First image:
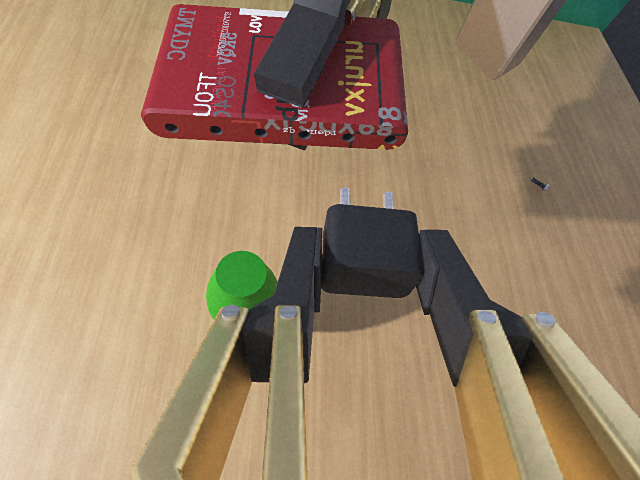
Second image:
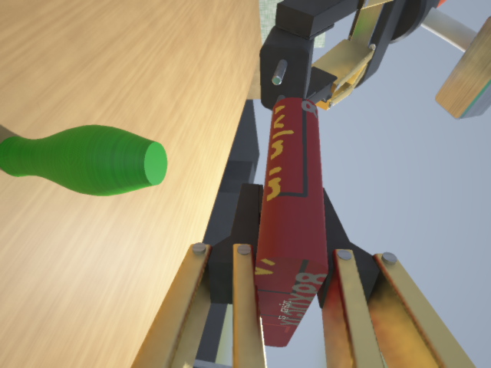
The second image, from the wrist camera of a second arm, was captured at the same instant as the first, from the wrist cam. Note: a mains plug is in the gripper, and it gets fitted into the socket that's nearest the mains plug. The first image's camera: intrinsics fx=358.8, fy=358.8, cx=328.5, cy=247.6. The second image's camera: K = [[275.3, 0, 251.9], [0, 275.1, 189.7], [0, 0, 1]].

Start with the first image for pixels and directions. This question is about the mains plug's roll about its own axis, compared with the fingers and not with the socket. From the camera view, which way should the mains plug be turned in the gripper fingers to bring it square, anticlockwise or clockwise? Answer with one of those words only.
anticlockwise
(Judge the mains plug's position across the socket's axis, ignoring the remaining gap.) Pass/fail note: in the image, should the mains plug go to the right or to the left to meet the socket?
To the right
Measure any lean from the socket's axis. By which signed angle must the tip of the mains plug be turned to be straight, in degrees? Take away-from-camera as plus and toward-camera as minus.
-8°
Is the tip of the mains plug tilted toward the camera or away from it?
away
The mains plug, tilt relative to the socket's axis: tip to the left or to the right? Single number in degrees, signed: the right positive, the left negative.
-1
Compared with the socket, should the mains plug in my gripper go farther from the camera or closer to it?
It should go closer to the camera.
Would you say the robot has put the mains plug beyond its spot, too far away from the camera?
Yes
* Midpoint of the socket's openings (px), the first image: (369, 138)
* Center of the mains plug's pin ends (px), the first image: (366, 191)
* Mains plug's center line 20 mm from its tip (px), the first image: (368, 229)
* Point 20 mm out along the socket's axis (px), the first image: (370, 176)
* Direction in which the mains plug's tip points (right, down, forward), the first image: [0.02, -0.85, 0.52]
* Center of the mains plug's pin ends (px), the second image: (276, 99)
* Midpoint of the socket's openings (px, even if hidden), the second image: (290, 130)
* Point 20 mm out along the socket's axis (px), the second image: (291, 103)
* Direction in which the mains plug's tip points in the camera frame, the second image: [-0.25, 0.75, -0.62]
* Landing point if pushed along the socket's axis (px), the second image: (273, 130)
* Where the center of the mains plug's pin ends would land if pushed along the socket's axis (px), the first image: (365, 149)
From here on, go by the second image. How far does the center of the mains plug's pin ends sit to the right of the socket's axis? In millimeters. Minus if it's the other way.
-7
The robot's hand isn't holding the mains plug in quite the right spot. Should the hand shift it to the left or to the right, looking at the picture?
It should shift it to the right.
